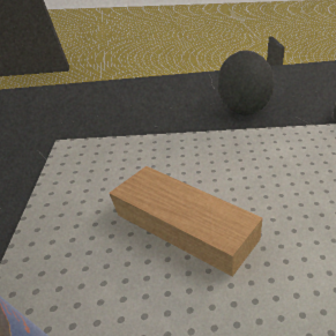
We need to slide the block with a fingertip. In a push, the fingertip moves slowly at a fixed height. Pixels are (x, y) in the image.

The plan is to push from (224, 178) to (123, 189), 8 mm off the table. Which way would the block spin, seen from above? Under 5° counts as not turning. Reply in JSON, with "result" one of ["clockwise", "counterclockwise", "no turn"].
{"result": "counterclockwise"}
